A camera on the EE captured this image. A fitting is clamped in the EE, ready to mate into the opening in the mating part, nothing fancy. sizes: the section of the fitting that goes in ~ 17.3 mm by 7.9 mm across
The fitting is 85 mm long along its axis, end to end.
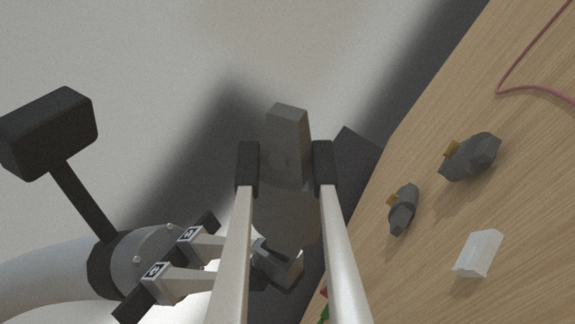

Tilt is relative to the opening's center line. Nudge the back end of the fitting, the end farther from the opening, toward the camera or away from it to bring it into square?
Toward the camera

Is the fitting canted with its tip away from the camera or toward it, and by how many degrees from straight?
Tip toward the camera, 4°

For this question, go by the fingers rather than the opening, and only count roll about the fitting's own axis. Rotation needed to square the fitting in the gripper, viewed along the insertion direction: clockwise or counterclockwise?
Counterclockwise

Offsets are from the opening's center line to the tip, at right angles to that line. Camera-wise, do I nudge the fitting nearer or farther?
farther

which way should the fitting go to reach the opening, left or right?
left

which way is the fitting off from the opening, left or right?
right

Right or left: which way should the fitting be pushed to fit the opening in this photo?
It should be pushed to the left.

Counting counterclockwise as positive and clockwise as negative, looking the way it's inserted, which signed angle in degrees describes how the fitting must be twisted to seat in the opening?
-11°

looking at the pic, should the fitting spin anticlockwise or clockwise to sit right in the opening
clockwise
